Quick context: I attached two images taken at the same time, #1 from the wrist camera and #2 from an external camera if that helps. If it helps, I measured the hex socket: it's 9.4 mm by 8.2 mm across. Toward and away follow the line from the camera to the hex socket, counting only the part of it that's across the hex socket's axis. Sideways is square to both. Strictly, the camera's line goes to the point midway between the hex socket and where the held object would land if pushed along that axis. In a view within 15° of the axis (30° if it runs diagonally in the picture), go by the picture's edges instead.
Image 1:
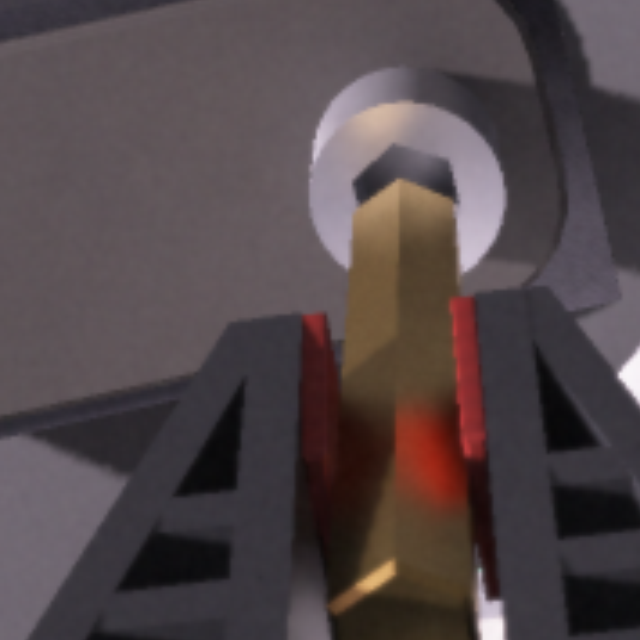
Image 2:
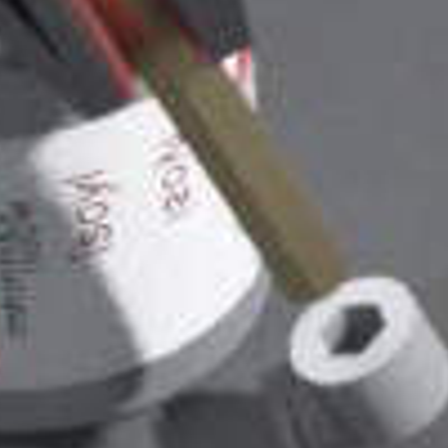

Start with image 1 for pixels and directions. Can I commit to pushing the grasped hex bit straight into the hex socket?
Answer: Not yet. Roll the grasped hex bit 6° counterclockwise, as seen from its rear end. Then push it straight in.
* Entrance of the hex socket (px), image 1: (407, 197)
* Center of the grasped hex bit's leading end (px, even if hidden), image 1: (407, 231)
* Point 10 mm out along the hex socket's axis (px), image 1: (407, 233)
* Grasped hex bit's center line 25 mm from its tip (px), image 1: (406, 337)
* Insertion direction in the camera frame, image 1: [-0.09, -0.41, 0.91]
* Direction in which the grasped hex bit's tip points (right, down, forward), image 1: [-0.09, -0.41, 0.91]
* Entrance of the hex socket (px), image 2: (352, 329)
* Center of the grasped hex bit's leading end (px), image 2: (319, 280)
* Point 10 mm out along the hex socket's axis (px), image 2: (316, 275)
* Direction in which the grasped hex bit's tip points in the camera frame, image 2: [0.39, 0.65, 0.65]
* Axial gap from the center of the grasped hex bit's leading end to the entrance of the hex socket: 9.1 mm
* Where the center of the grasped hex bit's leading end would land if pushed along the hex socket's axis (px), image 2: (351, 329)
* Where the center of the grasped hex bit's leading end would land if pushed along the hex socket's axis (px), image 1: (407, 198)
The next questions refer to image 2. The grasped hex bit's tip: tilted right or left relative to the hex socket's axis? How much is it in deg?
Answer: 0°
